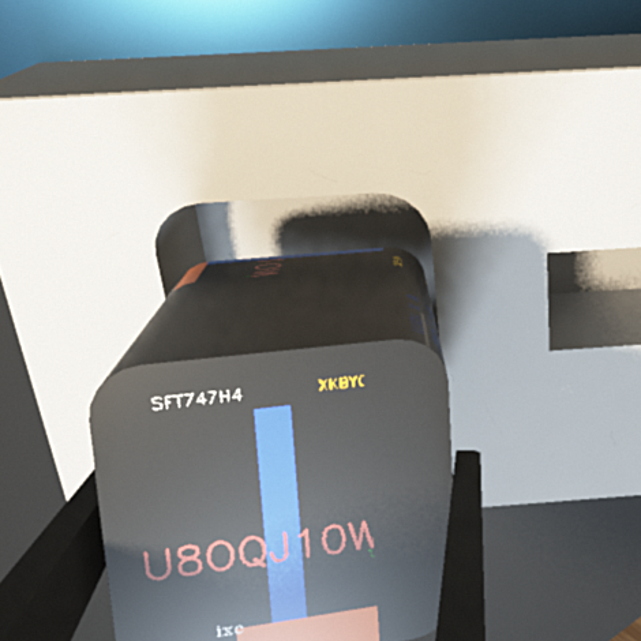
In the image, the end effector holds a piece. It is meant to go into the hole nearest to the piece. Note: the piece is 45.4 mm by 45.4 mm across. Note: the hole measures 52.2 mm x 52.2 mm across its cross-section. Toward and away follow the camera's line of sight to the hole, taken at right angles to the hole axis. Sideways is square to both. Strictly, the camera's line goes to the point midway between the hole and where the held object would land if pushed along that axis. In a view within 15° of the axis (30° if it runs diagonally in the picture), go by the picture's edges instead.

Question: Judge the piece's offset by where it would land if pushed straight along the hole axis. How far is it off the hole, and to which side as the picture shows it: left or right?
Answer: 4.0 mm to the right
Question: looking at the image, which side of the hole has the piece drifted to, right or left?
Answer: right
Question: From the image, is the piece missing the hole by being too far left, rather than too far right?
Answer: No
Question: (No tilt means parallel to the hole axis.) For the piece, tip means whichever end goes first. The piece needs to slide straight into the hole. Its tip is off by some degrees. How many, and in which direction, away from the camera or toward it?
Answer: 12 degrees, away from the camera.
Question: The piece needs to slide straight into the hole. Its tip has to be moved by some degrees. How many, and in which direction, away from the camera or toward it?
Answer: 12 degrees, toward the camera.
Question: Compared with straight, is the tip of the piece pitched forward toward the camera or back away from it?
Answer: The tip is pitched back away from the camera.
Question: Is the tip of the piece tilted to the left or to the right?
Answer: The tip is tilted to the left.
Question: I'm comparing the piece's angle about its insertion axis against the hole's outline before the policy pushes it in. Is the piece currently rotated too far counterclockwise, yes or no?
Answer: No.
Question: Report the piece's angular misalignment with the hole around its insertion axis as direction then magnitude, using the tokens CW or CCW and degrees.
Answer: CW 2
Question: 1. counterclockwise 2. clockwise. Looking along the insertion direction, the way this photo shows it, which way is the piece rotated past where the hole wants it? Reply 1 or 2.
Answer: 2
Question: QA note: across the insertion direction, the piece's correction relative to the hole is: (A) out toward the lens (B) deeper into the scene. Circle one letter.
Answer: A
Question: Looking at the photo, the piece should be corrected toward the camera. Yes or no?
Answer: Yes
